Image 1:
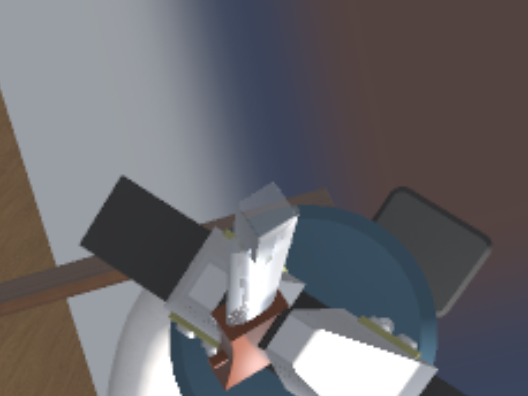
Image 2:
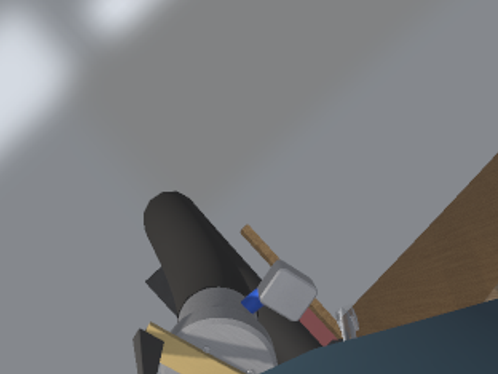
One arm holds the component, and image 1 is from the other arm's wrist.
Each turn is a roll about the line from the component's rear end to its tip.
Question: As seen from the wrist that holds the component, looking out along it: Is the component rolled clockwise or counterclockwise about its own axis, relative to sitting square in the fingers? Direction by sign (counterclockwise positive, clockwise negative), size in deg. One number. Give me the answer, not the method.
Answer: 23
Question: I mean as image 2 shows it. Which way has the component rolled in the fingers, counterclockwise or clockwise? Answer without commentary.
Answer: Counterclockwise
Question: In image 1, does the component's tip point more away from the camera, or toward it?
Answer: Toward
